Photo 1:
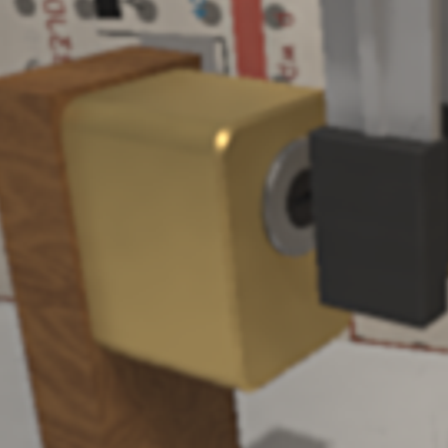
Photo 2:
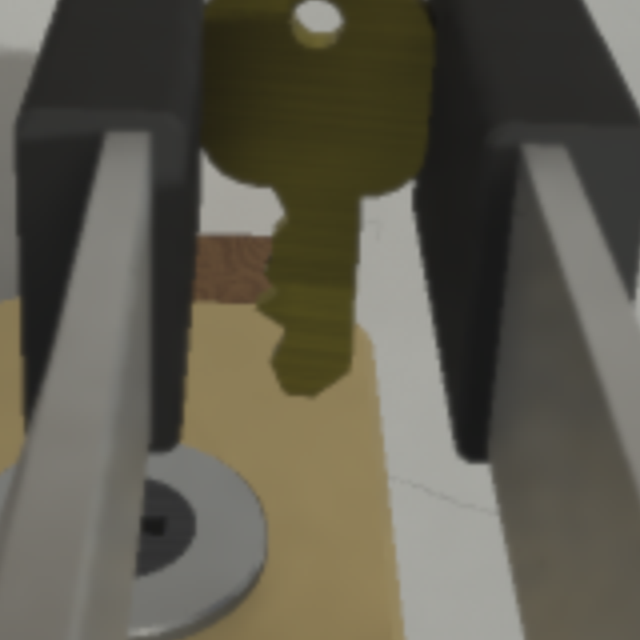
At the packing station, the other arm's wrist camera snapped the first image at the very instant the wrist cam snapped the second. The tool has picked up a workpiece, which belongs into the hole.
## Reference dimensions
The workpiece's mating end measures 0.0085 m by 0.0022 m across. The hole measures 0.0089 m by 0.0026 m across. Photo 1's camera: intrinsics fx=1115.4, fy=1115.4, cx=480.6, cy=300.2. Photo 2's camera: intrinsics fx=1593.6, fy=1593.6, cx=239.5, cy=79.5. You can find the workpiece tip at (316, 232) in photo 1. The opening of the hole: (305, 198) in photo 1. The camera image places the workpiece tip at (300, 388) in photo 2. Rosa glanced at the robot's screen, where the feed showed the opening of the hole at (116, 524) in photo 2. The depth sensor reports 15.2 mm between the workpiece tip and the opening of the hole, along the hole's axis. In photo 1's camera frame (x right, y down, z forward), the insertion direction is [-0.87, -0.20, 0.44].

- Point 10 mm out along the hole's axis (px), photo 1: (340, 205)
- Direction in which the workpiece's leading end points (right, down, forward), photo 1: [-0.88, -0.20, 0.44]
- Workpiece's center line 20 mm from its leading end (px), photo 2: (310, 183)
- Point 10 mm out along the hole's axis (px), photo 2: (115, 433)
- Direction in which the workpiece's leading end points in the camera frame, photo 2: [-0.03, 0.91, 0.40]
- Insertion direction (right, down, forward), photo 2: [-0.03, 0.92, 0.40]
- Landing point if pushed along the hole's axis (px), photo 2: (293, 529)
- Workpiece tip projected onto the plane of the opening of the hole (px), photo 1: (260, 220)
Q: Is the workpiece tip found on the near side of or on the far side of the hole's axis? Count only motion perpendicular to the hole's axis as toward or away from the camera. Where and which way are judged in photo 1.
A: Near side
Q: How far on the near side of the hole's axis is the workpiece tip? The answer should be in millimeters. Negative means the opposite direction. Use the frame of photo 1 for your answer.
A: +14.5
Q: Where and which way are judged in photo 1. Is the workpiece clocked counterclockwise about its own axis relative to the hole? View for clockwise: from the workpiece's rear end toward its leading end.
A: No
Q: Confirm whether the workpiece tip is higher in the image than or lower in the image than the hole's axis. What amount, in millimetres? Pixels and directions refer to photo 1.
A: 6.8 mm lower
